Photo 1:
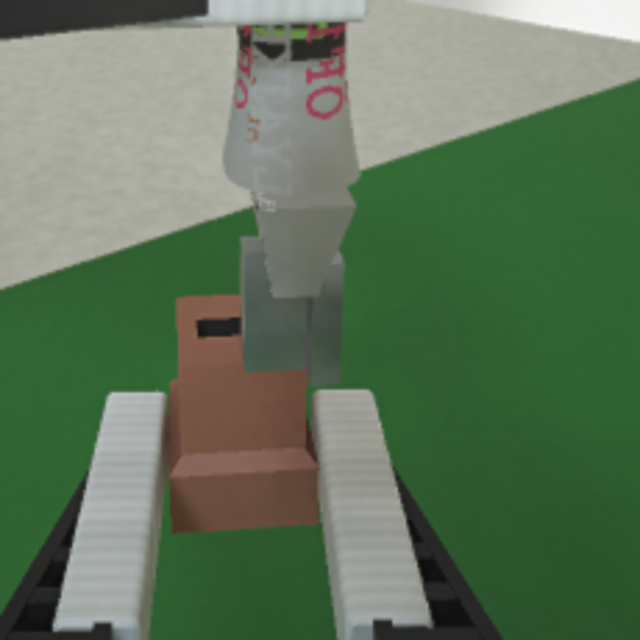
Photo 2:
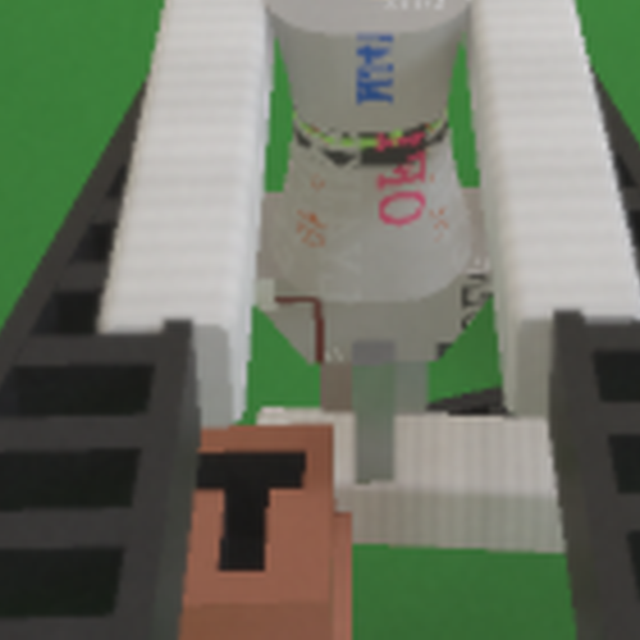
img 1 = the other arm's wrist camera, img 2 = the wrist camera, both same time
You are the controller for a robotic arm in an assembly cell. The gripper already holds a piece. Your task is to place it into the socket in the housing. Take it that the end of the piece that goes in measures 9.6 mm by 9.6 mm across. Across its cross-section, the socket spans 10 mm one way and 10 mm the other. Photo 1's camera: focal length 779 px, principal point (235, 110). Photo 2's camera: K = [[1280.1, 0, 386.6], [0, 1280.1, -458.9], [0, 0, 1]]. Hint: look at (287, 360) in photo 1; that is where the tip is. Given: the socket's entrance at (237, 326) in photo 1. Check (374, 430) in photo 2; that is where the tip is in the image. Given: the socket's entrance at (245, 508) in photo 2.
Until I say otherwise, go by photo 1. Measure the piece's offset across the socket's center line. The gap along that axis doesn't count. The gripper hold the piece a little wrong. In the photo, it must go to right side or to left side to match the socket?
Left side
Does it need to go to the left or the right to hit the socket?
left
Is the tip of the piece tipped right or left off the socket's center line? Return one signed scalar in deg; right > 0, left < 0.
0
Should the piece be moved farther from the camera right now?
Yes
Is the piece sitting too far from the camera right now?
No
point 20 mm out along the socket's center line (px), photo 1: (235, 174)
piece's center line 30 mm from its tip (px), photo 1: (289, 94)
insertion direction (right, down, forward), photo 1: [0.01, 0.95, 0.30]
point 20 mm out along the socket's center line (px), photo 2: (235, 337)
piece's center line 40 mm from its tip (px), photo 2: (369, 67)
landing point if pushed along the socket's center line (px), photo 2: (374, 452)
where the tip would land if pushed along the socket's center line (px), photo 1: (286, 382)
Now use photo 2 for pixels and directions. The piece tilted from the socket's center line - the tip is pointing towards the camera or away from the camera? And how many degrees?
0 degrees
